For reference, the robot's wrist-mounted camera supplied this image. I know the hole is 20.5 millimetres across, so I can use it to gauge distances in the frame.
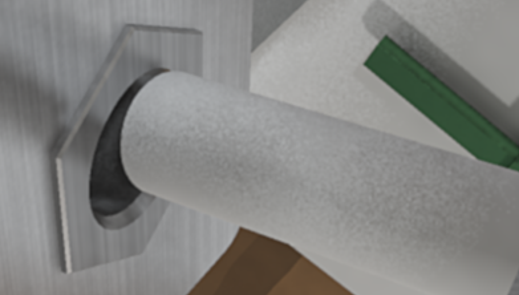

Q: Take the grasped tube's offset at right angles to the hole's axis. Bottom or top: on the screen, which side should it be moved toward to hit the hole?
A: bottom
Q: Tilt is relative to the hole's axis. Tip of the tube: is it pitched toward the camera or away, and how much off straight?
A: Away, 16°
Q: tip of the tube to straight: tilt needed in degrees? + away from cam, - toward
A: -16°
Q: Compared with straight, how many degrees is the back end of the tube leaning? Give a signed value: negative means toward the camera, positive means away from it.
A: -16°
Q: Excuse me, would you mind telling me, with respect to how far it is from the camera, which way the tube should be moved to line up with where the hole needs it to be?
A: Nearer the camera
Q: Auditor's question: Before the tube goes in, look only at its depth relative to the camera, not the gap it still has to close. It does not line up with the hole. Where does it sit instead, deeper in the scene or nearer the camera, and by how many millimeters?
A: Deeper in the scene, 1 mm
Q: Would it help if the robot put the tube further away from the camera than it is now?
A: No
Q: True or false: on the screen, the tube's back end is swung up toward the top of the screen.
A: True
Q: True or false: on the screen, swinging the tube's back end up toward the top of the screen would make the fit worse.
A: True
